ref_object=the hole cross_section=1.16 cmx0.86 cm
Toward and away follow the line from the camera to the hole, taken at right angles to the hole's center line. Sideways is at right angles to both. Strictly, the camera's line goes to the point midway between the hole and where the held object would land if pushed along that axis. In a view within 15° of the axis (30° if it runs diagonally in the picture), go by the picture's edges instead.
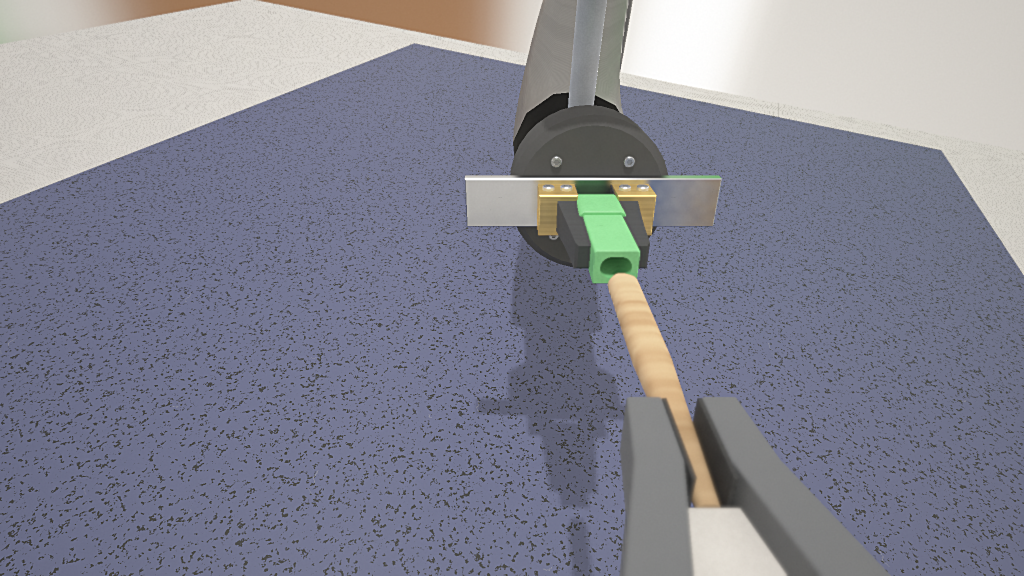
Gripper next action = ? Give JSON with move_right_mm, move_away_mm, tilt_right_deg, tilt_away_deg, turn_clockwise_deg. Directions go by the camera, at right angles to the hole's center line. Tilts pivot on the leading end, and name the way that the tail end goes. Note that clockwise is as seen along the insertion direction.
{"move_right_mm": -0.2, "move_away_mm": 0.0, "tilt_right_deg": 0, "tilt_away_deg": 0, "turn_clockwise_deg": 0}
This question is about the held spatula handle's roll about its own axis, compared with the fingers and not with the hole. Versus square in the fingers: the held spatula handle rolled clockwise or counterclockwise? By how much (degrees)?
0.0°
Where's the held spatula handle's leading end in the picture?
(620, 279)
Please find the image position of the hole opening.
(615, 267)
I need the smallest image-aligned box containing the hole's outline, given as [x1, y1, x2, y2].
[600, 256, 631, 278]
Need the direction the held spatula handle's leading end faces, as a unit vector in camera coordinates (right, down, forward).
[0.00, -0.47, 0.88]
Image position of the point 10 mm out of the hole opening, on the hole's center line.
(620, 280)
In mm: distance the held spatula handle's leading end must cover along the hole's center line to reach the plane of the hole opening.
9.4 mm
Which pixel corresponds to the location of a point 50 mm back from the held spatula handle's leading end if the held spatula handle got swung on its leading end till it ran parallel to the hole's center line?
(653, 364)
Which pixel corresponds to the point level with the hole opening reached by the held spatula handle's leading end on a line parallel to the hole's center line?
(616, 267)
